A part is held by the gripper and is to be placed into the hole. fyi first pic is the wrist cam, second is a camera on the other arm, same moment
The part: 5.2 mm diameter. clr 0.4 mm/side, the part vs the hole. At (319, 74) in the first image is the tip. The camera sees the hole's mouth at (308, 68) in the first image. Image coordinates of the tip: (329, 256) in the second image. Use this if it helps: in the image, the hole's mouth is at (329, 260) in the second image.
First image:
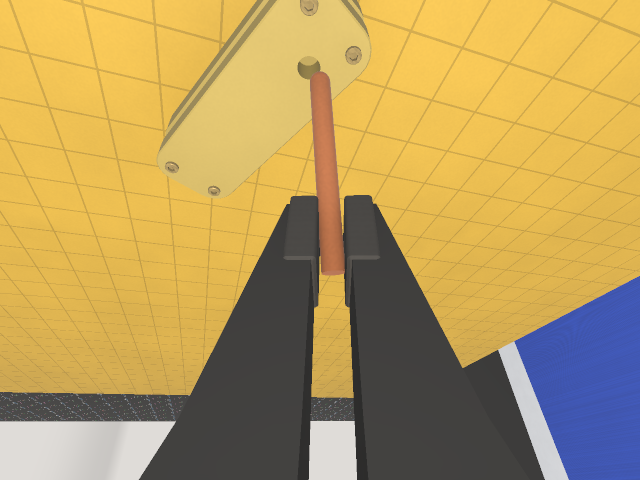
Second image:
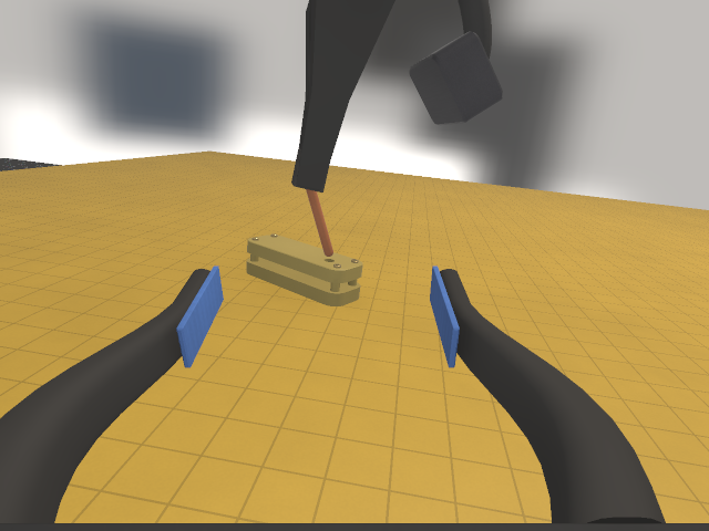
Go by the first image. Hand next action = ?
Tilt the part's back end 20° nearer to the camera, pivoting on its tip. Shift the part 3 mm to the left. Then guide it straight in.
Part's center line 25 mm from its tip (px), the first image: (325, 162)
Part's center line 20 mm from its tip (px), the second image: (320, 221)
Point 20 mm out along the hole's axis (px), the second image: (332, 225)
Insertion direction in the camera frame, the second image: [-0.10, 0.95, 0.29]
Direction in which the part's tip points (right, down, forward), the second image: [0.24, 0.91, 0.35]
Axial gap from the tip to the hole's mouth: 3 mm
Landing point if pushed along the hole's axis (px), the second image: (329, 261)
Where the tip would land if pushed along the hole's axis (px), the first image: (318, 68)
